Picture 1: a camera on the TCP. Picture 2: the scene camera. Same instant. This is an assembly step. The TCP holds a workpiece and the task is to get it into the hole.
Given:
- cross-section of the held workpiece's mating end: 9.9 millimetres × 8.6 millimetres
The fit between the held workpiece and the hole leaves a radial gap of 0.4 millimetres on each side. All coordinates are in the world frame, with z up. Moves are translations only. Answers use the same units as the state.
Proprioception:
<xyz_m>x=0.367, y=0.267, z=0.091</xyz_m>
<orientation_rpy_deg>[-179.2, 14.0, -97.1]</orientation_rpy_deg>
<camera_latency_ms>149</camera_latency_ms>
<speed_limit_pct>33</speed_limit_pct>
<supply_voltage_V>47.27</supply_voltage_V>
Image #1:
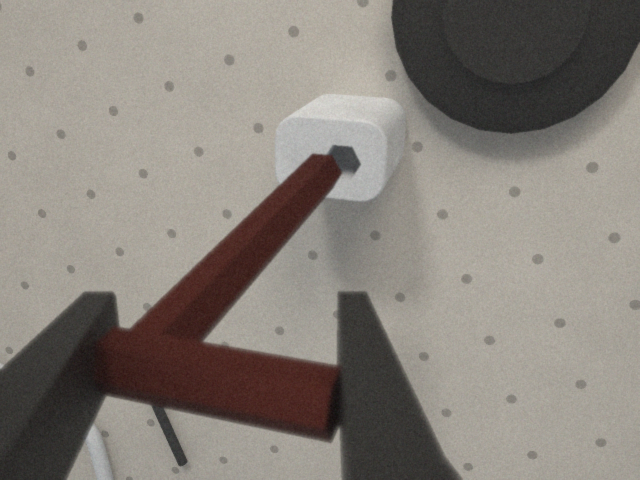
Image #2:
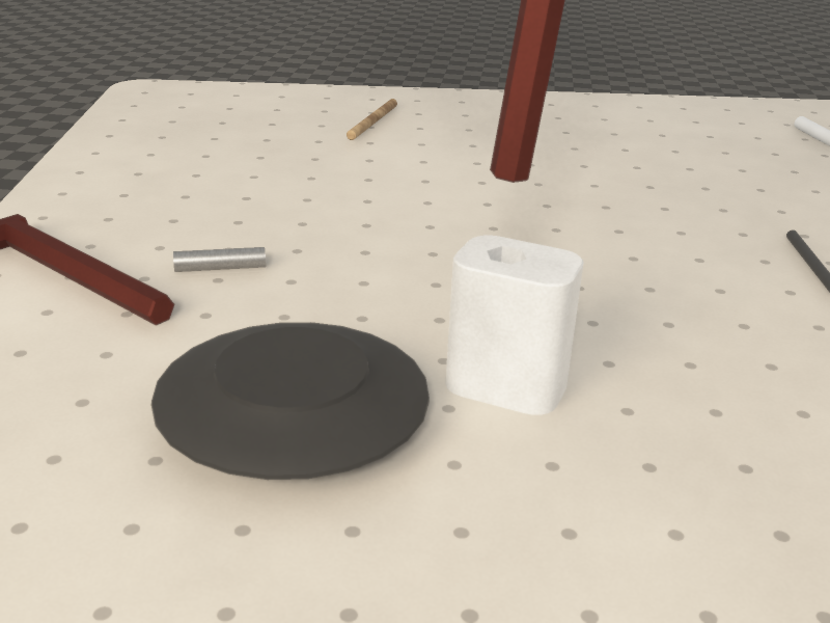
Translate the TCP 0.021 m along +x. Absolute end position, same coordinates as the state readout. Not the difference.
x=0.388, y=0.267, z=0.091
